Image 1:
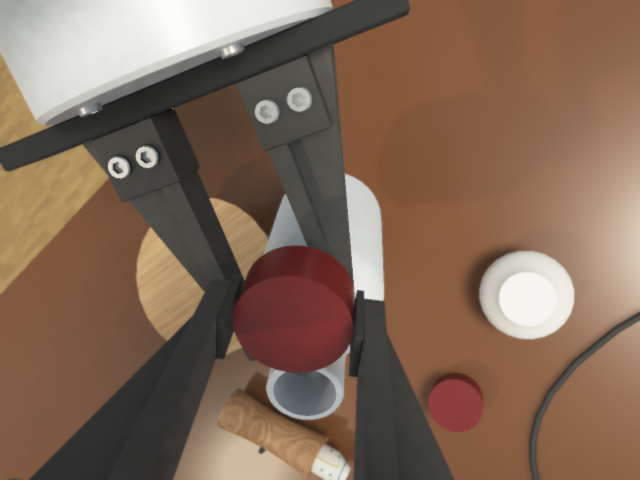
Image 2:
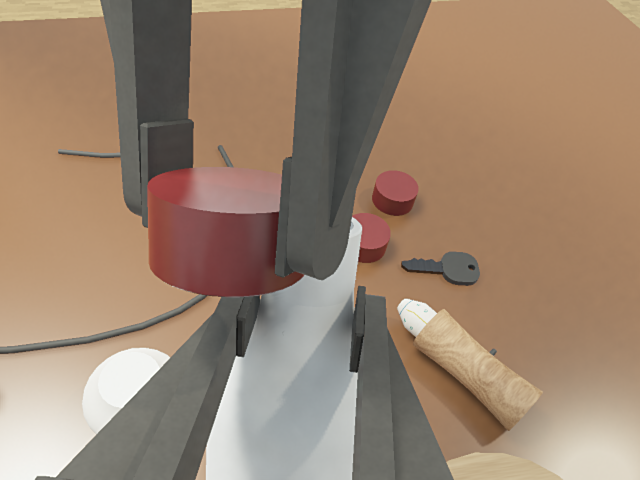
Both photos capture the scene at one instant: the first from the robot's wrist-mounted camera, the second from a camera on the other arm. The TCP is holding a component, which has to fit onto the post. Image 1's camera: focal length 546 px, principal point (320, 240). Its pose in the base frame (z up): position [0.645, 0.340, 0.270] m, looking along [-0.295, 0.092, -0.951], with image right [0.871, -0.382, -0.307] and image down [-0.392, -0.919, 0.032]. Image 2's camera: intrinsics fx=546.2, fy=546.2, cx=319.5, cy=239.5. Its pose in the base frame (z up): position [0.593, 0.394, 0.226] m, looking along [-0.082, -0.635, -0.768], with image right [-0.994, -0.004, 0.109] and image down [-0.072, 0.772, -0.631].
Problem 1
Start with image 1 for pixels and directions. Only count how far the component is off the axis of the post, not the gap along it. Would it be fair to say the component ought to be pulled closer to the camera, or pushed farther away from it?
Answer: pushed
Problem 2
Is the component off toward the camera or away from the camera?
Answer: toward the camera
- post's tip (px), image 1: (304, 392)
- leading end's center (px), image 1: (299, 292)
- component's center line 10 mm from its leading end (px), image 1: (294, 319)
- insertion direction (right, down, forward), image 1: [0.08, -0.48, 0.87]
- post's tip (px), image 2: (315, 221)
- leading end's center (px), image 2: (230, 262)
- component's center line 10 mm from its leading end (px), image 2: (232, 202)
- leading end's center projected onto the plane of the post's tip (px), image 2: (229, 272)
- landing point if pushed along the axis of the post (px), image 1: (300, 288)
